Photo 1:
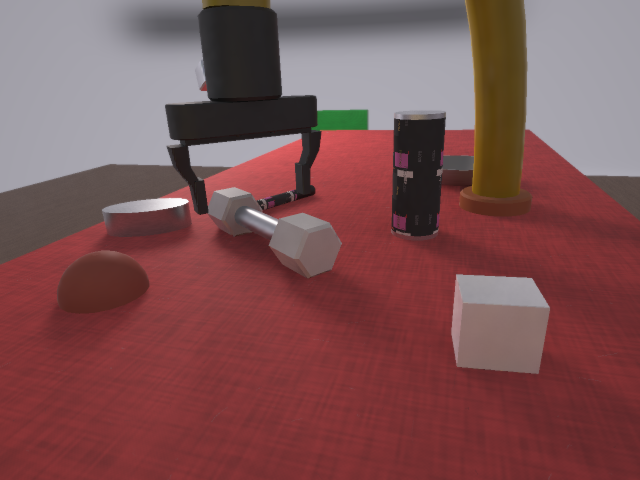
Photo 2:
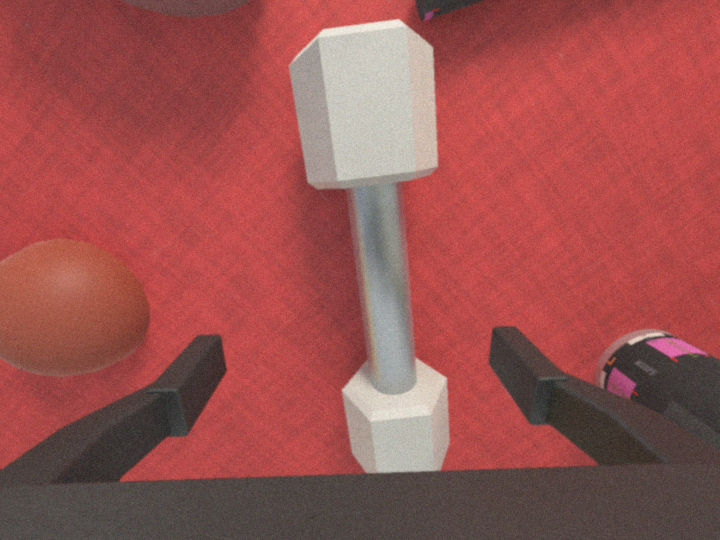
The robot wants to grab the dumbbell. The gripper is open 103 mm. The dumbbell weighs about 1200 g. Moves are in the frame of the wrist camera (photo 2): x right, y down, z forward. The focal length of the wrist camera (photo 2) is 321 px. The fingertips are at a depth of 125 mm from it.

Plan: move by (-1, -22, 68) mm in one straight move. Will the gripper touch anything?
Yes
